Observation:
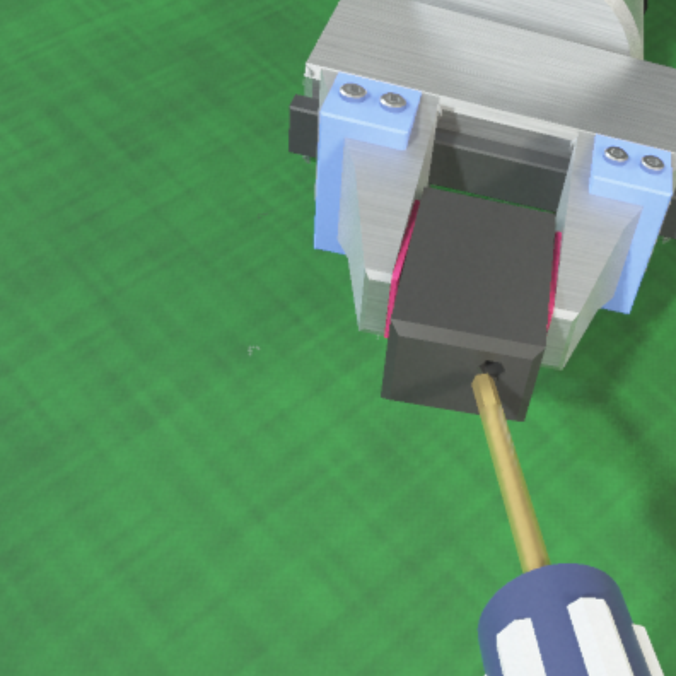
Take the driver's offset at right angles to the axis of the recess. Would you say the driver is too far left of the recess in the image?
Yes
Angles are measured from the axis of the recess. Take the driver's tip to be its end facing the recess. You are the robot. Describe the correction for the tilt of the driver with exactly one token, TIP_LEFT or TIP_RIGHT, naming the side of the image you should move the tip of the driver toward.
TIP_RIGHT
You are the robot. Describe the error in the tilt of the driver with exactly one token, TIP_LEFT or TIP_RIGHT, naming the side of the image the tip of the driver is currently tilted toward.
TIP_LEFT
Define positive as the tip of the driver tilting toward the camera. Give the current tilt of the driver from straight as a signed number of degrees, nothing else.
-16
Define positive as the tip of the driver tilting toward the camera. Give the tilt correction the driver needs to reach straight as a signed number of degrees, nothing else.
16
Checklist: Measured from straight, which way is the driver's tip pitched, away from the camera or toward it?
The tip is pitched 16° away from the camera.
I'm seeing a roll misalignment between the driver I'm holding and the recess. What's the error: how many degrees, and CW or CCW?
15° CCW
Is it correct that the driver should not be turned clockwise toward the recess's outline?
No
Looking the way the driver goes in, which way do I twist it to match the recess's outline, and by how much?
Clockwise, 15°
